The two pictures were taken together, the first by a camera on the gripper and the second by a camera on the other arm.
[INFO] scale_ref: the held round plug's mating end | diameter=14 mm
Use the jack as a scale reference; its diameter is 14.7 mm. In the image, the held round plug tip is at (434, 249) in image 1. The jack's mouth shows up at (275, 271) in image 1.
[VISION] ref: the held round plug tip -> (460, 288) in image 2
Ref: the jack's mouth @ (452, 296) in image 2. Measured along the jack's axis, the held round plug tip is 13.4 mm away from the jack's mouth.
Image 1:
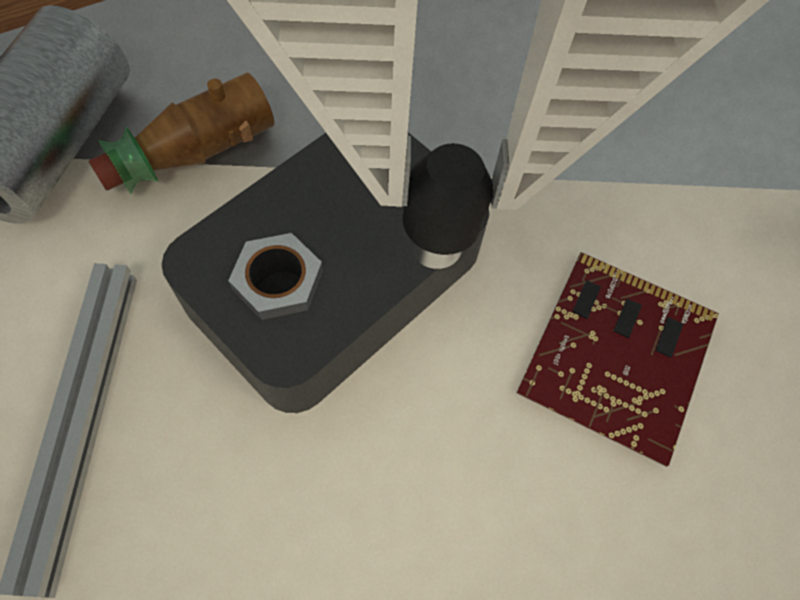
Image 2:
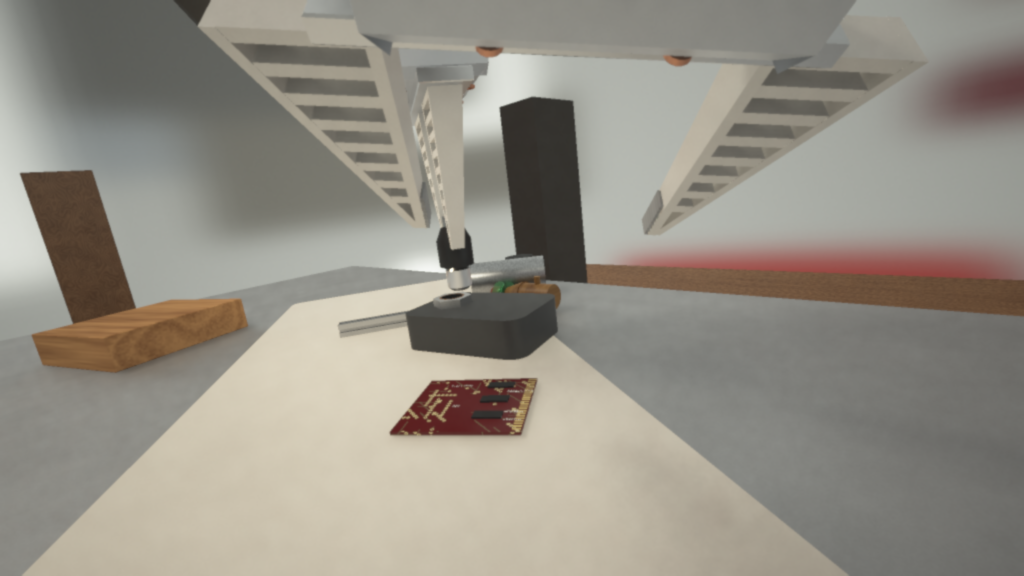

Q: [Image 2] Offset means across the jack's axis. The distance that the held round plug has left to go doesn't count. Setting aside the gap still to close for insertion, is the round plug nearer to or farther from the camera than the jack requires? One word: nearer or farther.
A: nearer
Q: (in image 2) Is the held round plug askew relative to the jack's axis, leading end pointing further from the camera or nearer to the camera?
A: Further
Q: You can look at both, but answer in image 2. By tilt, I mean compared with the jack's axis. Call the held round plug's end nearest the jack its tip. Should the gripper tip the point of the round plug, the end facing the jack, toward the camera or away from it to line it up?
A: Toward the camera
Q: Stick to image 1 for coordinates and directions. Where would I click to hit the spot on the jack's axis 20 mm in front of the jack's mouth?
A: (265, 233)
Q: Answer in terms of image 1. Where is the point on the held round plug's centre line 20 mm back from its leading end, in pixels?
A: (445, 206)
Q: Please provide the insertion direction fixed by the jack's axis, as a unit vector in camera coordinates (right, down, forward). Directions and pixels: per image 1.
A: [-0.05, 0.44, 0.90]
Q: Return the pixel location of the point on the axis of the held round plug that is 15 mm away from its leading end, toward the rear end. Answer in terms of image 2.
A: (456, 263)
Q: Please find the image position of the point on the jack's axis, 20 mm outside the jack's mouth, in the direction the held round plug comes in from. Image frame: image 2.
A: (447, 267)
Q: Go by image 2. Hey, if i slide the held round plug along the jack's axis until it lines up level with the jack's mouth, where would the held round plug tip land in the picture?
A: (463, 310)
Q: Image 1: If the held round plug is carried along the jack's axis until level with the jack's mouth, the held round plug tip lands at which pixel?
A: (430, 273)
